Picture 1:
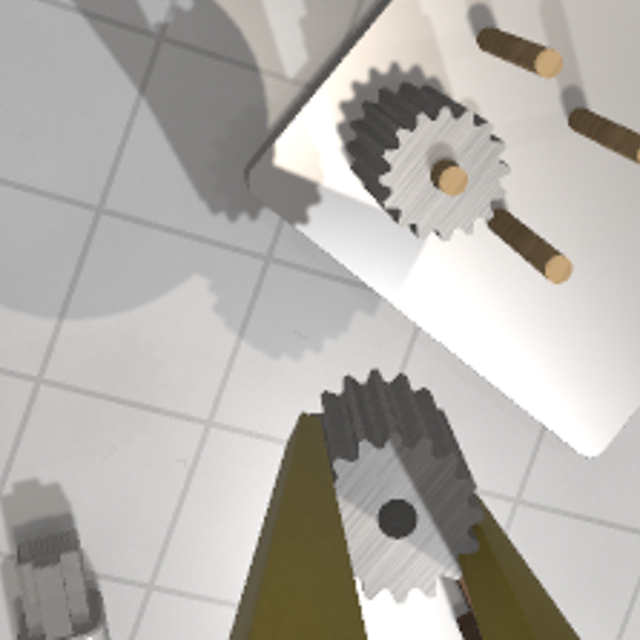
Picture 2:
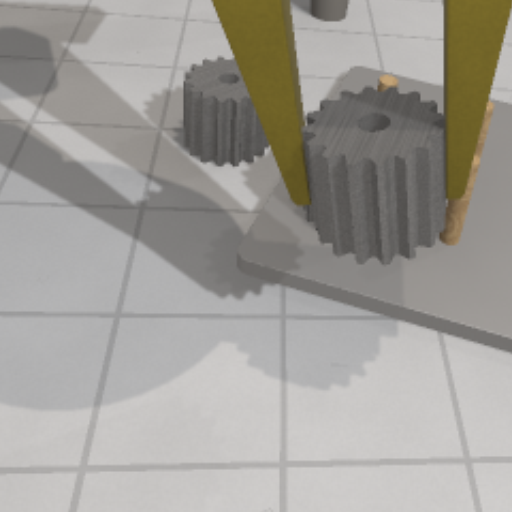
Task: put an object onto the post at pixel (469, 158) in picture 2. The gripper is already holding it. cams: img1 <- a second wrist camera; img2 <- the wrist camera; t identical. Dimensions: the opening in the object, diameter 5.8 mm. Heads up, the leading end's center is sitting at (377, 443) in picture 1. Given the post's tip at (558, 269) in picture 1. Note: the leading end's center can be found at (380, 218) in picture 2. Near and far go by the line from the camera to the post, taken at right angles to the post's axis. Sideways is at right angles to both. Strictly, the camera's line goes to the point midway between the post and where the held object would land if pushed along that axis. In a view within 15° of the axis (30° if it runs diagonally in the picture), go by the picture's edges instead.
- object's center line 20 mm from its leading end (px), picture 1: (395, 512)
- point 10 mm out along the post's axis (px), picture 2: (478, 124)
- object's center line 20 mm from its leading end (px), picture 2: (374, 130)
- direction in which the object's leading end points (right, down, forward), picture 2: [0.05, 0.83, 0.56]
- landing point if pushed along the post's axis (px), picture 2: (373, 257)
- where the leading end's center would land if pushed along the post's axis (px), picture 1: (360, 411)
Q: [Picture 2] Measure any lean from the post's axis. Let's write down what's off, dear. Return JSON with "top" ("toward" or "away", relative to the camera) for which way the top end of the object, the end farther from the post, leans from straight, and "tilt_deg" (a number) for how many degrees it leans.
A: {"top": "toward", "tilt_deg": 2}
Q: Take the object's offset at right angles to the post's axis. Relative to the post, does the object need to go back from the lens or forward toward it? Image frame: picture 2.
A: Back from the lens, 40 mm.
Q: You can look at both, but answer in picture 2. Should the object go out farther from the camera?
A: Yes
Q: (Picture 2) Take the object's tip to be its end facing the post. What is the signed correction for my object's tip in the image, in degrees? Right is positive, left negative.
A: -11°
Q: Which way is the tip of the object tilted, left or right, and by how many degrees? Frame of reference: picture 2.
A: Right, 11 degrees
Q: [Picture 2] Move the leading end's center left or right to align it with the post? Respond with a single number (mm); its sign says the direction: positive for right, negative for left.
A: 15
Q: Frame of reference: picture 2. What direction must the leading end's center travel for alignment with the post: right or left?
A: right
